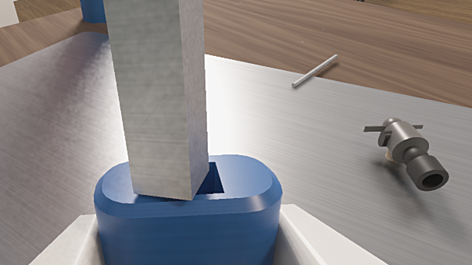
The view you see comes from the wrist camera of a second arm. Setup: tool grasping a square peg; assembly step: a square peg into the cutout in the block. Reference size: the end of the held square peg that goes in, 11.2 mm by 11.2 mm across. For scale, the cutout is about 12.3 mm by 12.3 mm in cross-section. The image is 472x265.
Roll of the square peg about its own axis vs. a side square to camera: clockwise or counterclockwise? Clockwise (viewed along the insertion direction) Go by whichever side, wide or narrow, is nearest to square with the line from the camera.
Clockwise
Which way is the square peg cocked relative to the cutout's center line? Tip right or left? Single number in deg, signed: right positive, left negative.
2.5
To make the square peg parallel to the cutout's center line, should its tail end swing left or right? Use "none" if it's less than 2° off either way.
Right
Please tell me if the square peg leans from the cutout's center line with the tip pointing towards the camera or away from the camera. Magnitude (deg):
Towards, 1.3°
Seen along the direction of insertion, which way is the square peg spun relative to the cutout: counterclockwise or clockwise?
It's spun clockwise.
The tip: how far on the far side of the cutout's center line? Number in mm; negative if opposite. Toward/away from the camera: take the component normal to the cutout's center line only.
-3
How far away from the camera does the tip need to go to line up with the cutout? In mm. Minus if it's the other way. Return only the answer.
3
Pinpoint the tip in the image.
x=172, y=182
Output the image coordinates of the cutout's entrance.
x=187, y=178
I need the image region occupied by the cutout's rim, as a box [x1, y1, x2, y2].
[156, 161, 224, 196]
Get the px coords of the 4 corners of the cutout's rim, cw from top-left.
x=156, y=165, x=215, y=161, x=224, y=193, x=156, y=196
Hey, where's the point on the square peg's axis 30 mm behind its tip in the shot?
x=156, y=11
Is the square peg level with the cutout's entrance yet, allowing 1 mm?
Yes
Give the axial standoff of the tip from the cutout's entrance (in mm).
1 mm
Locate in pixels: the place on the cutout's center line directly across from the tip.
x=187, y=175
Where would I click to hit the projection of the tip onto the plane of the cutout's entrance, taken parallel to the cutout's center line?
x=172, y=185
